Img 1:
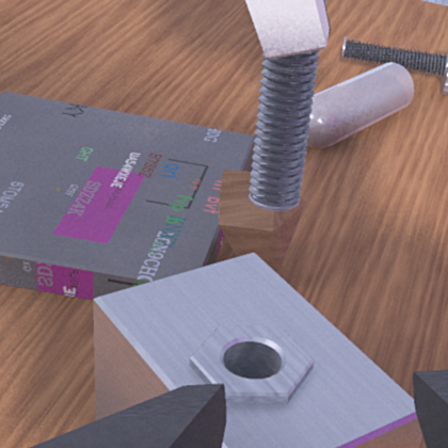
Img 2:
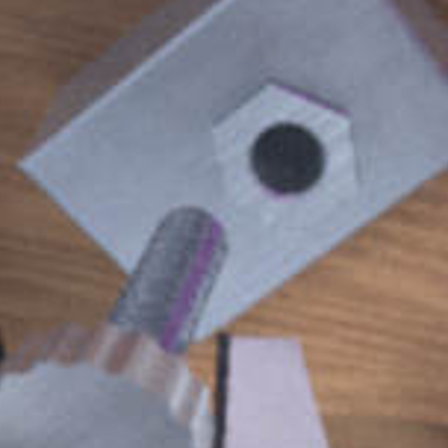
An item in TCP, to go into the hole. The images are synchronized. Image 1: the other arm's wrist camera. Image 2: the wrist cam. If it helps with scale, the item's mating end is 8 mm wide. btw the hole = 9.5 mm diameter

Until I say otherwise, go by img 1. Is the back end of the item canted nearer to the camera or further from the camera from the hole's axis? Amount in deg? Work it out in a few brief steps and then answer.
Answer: Leading end at [273, 200]
20 mm back along its center line: [289, 71]
If it were straight, that would be at [288, 76]
The difference has a component of 5.6 px further from the camera
At about 2.83 px/mm, that's 5.6 / 2.83 = 2.0 mm
Its back end leans asin(2.0 / 20) = 6° that way, so its leading end points nearer to the camera
Final answer: Further, 6°
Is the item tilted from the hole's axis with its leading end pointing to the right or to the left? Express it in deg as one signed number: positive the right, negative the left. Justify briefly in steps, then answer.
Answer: Leading end at [273, 200]
20 mm back along its center line: [289, 71]
If it were straight, that would be at [288, 76]
The difference has a component of 0.3 px to the right
At about 7.15 px/mm, that's 0.3 / 7.15 = 0.0 mm
Its back end leans asin(0.0 / 20) = 0° that way
Final answer: 0
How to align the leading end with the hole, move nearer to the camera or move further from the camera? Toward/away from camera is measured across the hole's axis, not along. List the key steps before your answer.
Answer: Img 1: leading end at [273, 200], hole at [253, 357]
Img 2: leading end at [193, 238], hole at [287, 161]
Let g be the gap along the axis, d the offset away from img 1's camera, and s the offset to the right in img 1
s ≈ 0.4 mm
In img 1 it looks 24.1 mm out along the axis: 0.77 g + 0.64 d = 24.1
In img 2 it looks -9.4 mm across the axis (right is positive): -0.99 d - 0.13 s = -9.4
Solving: g = 23.5 mm, d = 9.4 mm
Final answer: Nearer
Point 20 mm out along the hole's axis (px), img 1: [265, 253]
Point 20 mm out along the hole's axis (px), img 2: [280, 228]
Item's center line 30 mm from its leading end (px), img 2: [126, 380]
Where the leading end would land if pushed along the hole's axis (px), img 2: [211, 157]
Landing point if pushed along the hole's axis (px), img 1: [259, 321]
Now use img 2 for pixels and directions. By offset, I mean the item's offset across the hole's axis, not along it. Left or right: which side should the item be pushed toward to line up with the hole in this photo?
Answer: right
